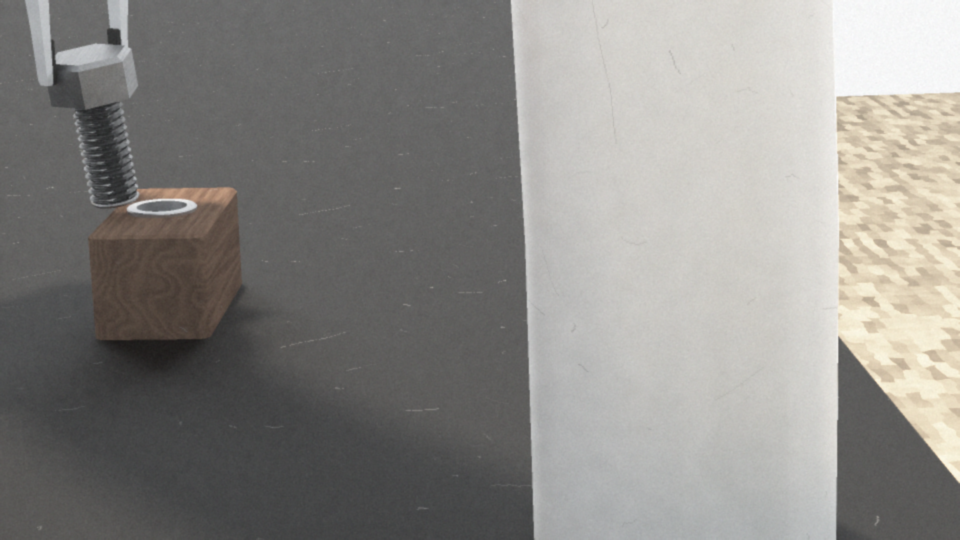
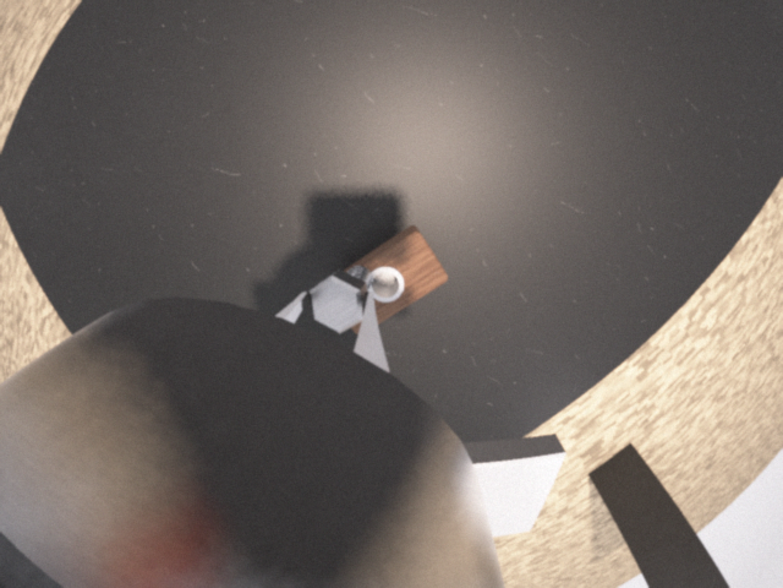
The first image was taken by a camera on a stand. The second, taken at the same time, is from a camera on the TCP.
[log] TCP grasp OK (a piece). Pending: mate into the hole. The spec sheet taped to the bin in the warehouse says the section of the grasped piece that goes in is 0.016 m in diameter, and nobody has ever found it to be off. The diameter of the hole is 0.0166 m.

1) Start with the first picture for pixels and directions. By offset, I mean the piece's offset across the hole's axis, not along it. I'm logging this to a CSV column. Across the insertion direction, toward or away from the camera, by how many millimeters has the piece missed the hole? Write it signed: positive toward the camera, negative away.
6.2

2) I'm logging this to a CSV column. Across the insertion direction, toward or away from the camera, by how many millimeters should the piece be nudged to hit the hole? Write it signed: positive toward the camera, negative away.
-6.2

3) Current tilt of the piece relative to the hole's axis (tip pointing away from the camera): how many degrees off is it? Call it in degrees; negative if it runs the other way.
6

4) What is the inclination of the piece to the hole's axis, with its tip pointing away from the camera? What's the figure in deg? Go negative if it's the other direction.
6

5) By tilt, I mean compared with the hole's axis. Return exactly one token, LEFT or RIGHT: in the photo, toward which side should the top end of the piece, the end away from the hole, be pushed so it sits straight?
RIGHT
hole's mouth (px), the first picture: (161, 206)
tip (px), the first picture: (115, 200)
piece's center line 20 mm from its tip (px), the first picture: (104, 142)
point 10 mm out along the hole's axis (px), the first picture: (159, 176)
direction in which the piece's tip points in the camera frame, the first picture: [0.11, 0.92, 0.37]
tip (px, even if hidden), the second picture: (360, 277)
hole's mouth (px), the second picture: (385, 285)
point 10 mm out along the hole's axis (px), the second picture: (385, 290)
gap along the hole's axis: 4.1 mm
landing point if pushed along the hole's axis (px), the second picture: (360, 276)
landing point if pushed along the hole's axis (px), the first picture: (116, 213)

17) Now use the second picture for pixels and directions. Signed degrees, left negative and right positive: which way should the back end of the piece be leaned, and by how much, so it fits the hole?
+9°

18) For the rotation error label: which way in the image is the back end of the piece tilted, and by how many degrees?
Left, 9°

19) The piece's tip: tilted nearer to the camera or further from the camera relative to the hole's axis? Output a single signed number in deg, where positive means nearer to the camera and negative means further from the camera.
2

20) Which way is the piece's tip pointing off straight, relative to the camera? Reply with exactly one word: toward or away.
toward
